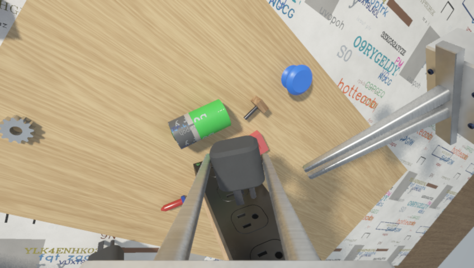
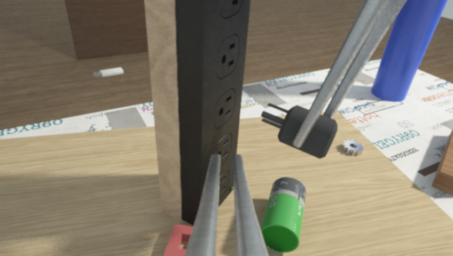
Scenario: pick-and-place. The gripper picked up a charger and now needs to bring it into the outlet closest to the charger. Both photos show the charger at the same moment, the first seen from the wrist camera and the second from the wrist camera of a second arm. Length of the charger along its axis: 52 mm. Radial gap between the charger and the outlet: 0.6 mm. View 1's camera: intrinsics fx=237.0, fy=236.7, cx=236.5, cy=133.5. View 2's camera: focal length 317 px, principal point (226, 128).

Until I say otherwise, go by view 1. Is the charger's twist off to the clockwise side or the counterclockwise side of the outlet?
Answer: clockwise

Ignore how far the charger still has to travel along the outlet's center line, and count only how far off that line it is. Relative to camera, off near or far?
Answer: Near

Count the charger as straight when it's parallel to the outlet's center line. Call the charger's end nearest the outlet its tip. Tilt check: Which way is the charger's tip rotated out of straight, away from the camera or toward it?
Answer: The tip is rotated 5.9° toward the camera.

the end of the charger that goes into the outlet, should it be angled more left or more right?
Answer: left

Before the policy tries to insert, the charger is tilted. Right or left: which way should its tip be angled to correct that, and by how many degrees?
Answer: Left, 7.9 degrees

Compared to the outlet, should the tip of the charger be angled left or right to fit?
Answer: Left.
